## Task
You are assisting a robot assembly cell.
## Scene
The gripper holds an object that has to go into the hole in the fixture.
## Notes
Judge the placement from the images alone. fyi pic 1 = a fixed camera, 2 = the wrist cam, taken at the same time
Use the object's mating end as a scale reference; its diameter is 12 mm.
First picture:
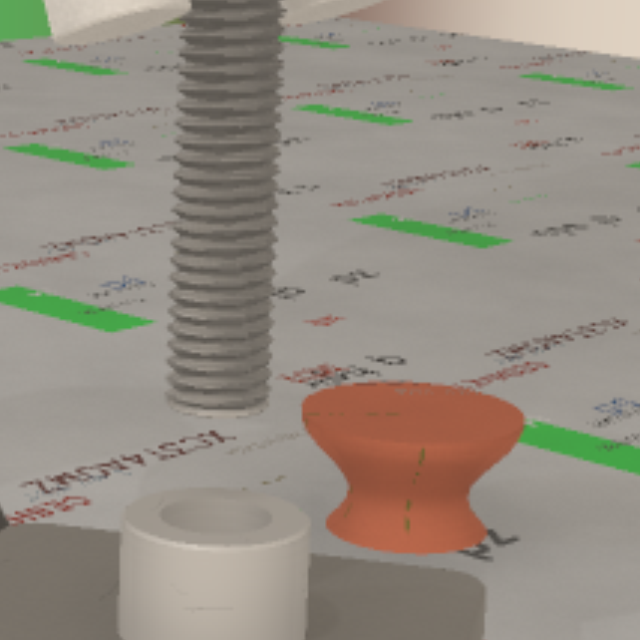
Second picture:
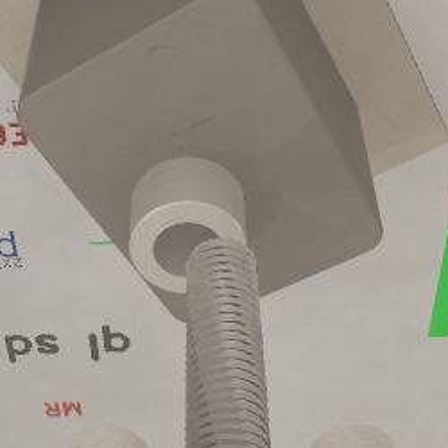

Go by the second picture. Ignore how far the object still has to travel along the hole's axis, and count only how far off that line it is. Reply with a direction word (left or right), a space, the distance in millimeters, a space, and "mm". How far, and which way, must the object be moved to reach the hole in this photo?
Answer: left 6 mm
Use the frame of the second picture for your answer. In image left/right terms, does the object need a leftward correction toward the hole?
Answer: Yes
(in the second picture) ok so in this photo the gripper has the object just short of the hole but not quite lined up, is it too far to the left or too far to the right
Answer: too far to the right
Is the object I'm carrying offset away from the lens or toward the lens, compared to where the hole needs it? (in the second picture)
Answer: It's offset toward the lens.
